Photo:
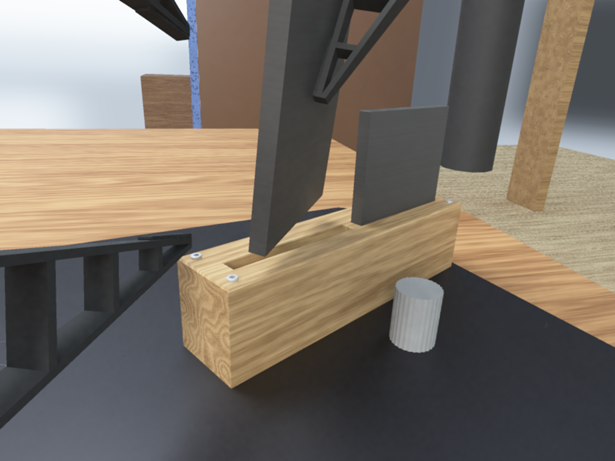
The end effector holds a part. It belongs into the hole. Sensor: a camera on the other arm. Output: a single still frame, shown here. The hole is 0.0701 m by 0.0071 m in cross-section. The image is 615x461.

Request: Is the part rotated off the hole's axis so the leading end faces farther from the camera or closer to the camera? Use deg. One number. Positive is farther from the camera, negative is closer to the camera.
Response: 6
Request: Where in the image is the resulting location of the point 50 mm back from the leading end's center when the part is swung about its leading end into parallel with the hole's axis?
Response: (294, 98)
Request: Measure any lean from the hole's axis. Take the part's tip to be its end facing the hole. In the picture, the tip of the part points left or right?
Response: left
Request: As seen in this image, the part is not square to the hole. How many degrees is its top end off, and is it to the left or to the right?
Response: 5 degrees, to the right
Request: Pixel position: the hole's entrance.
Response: (295, 243)
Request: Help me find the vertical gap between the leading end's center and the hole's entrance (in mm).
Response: 11 mm
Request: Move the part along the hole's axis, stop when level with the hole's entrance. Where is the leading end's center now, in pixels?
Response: (290, 243)
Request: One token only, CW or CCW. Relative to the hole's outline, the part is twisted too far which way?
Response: CCW
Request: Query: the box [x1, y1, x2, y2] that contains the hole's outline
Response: [223, 224, 353, 268]
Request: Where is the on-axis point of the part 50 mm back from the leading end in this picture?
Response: (306, 101)
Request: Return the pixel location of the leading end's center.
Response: (291, 219)
